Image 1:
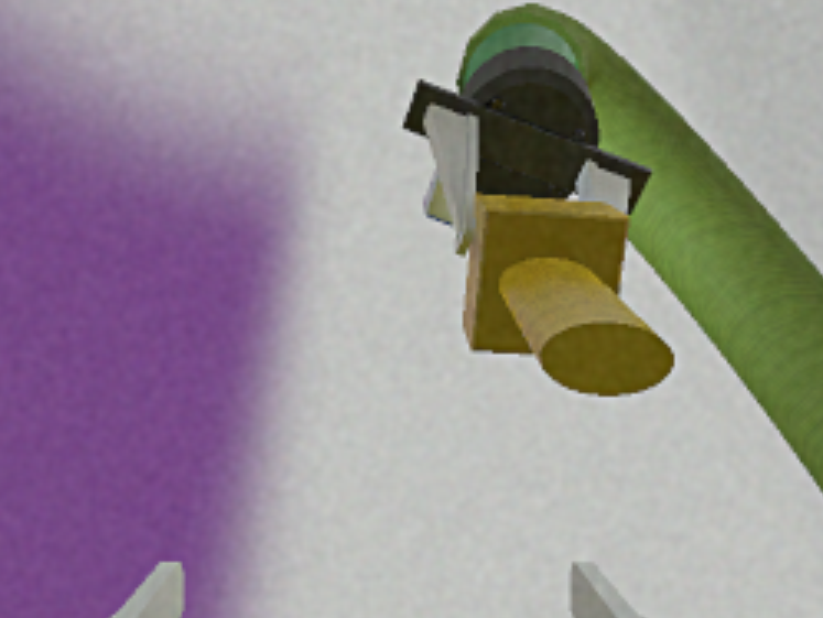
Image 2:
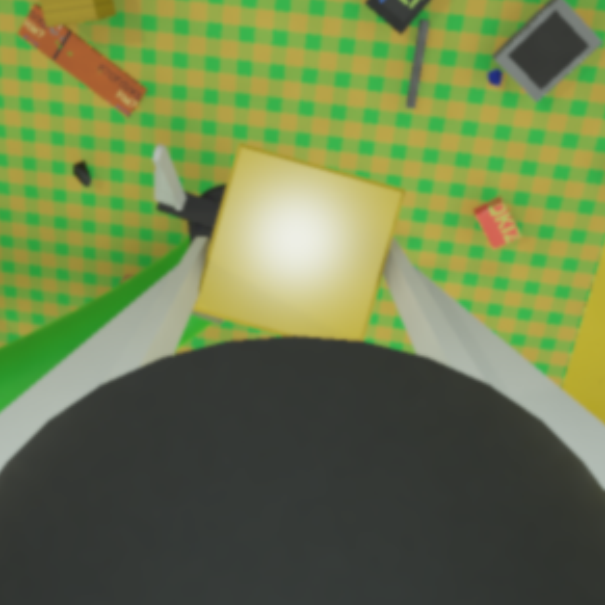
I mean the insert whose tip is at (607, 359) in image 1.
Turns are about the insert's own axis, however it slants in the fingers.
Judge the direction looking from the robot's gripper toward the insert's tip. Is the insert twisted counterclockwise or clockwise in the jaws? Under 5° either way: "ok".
clockwise
